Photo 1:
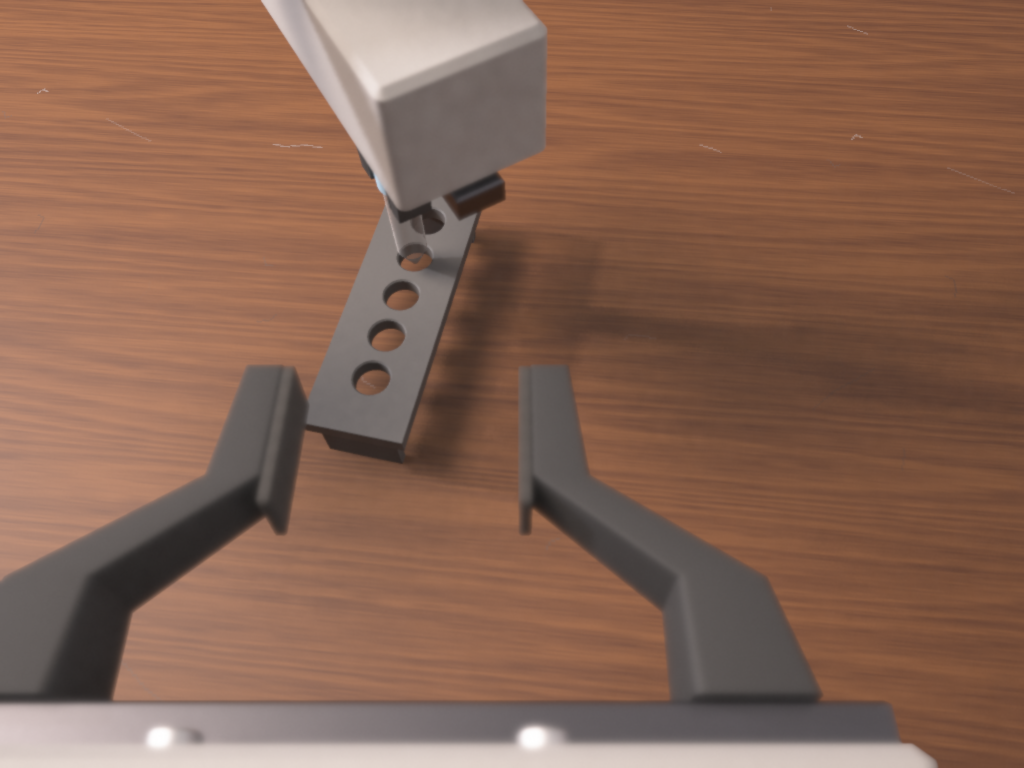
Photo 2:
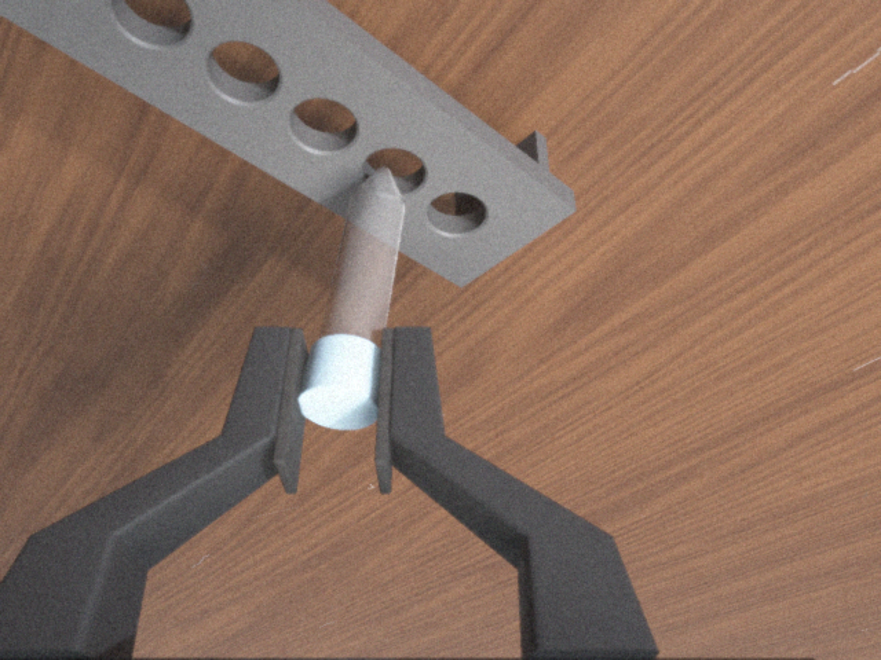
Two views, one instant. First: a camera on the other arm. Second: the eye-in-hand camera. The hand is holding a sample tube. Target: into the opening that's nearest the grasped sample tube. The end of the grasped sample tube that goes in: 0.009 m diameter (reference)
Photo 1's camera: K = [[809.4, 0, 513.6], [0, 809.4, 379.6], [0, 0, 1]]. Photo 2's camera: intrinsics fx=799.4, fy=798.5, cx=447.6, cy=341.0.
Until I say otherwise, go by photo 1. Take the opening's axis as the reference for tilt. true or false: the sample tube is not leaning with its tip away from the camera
false

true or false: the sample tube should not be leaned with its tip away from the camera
true

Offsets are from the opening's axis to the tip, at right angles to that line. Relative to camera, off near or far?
Near

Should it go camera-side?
No.

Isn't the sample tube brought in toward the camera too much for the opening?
Yes
